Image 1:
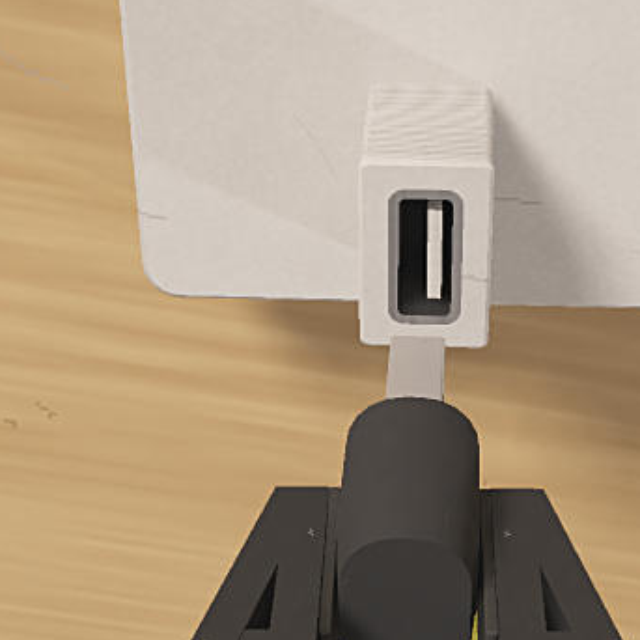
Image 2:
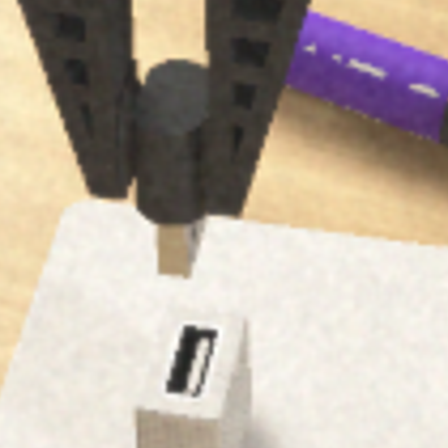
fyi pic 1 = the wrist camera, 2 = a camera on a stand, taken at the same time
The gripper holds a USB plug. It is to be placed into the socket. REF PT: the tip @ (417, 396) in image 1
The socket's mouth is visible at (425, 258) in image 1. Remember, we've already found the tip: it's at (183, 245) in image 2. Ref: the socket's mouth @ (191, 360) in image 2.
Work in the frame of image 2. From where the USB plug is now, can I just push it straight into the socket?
Yes. It's lined up and straight, so push it straight in.
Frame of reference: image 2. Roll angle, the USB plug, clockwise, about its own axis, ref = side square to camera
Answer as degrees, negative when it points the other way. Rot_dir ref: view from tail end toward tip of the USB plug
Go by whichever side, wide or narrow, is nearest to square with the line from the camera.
+16
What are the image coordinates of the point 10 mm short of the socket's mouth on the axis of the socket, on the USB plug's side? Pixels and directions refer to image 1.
(422, 309)
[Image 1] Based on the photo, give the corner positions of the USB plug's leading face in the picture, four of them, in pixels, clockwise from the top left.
(390, 334), (445, 335), (442, 455), (390, 453)
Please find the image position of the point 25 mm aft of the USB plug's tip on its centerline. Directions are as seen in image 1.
(406, 583)
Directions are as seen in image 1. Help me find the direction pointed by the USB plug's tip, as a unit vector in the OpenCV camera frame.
[0.02, -0.54, 0.84]
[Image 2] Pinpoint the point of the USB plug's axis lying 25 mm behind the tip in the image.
(174, 118)
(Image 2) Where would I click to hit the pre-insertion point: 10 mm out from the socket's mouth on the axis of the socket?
(188, 315)
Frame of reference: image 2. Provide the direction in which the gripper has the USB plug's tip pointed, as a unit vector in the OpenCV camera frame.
[0.05, 0.75, 0.66]
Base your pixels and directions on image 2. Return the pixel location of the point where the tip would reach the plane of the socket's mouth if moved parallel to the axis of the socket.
(191, 360)
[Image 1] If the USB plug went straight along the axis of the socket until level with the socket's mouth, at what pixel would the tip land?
(424, 258)
